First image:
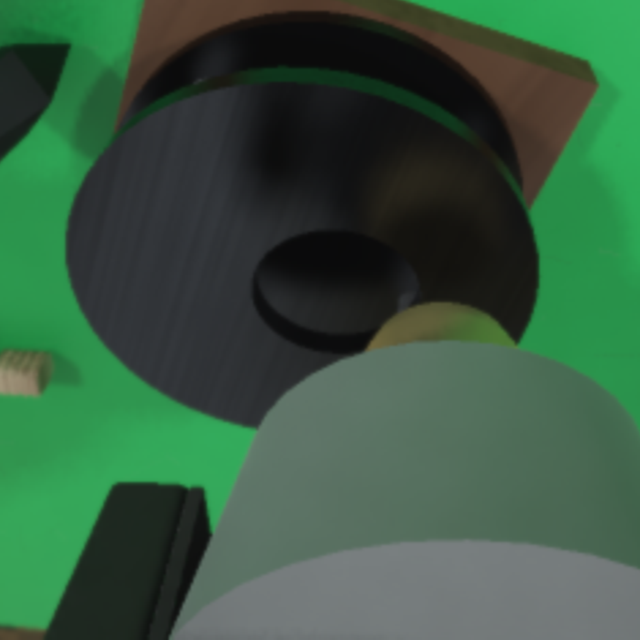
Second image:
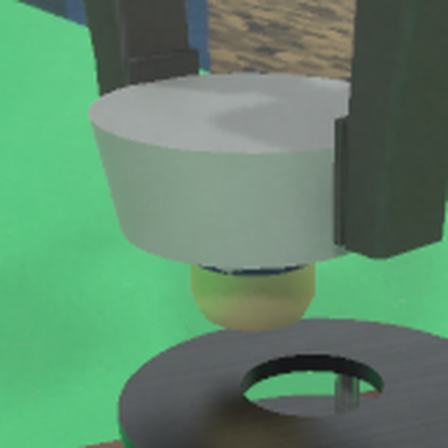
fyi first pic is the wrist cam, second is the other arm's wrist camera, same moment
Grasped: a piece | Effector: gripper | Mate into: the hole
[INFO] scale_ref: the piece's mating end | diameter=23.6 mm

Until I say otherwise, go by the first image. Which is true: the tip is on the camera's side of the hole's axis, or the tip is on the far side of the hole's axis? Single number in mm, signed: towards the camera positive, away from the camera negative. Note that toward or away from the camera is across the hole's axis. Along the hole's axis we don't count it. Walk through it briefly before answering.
The first image: tip at (441, 351), hole at (335, 294)
The second image: tip at (254, 310), hole at (312, 383)
Let g be the gap along the axis, d the offset away from the first image's camera, and s the offset to the right in the first image
s ≈ 16.3 mm
In the first image it looks 6.1 mm out along the axis: 0.74 g + 0.67 d - 0.06 s = 6.1
In the second image it looks -11.3 mm across the axis (right is positive): 0.75 d - 0.66 s = -11.3
Solving: g = 10.2 mm, d = -0.7 mm
So: 0.7
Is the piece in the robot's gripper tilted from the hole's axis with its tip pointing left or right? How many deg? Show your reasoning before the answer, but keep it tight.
Tip at (441, 351)
30 mm back along its center line: (451, 597)
If it were straight, that would be at (451, 597)
The difference has a component of 0.0 px right
At about 9.33 px/mm, that's 0.0 / 9.33 = 0.0 mm
Its tail end leans asin(0.0 / 30) = 0° that way
So: 0 degrees
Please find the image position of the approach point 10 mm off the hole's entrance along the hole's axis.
(329, 350)
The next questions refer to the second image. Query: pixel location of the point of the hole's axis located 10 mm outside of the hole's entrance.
(312, 335)
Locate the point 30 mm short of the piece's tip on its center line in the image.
(251, 160)
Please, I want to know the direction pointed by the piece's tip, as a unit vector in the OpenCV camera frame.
[-0.03, 0.91, 0.41]
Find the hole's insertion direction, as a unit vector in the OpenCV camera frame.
[-0.03, 0.91, 0.41]
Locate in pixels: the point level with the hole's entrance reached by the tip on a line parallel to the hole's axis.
(254, 357)
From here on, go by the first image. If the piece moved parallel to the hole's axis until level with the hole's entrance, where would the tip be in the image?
(438, 295)
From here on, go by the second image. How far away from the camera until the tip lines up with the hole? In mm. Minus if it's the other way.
-12.1
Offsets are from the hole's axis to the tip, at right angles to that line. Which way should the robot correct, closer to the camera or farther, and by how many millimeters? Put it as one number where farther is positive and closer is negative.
-12.1 mm
